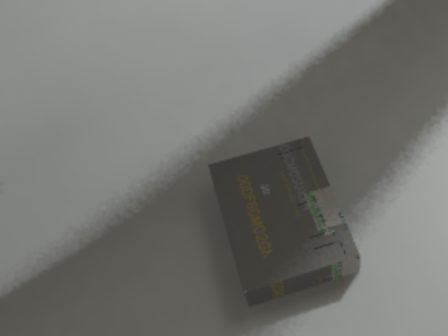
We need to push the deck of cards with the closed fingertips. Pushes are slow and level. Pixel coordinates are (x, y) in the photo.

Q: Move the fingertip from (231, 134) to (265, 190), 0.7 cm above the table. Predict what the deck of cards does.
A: It slides along with almost no turn.
